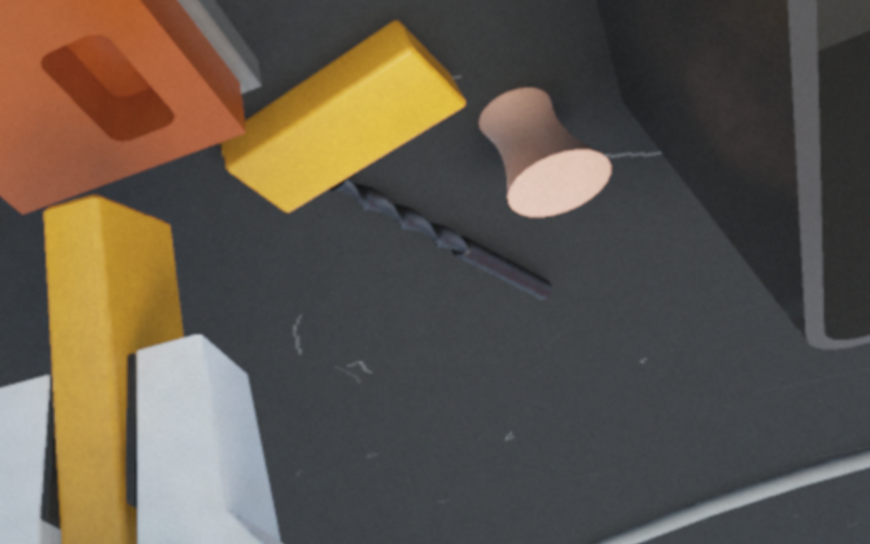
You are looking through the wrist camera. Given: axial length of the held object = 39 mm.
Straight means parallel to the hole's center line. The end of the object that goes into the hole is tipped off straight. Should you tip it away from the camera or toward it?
away
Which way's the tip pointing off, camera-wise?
Toward the camera.
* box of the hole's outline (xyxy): [33, 28, 181, 145]
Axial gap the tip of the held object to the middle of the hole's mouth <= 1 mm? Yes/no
no
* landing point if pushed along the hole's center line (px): (112, 90)
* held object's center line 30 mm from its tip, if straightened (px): (104, 449)
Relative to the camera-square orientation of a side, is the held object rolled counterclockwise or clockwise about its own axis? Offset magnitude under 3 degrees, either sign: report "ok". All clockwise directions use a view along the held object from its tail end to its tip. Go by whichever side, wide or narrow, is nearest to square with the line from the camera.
counterclockwise
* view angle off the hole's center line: 48 degrees
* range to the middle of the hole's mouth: 13.0 cm
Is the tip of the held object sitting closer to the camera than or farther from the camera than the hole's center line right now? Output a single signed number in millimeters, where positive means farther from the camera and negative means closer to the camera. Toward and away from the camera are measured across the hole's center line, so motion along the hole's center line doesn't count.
-0.2
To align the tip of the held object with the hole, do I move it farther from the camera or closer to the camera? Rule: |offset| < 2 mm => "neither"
neither
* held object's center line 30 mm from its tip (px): (132, 465)
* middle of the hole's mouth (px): (109, 91)
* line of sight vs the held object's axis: 74 degrees
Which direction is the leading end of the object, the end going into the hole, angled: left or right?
left
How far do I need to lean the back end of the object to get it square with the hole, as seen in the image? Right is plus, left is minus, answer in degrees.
-6°
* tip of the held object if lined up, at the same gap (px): (106, 216)
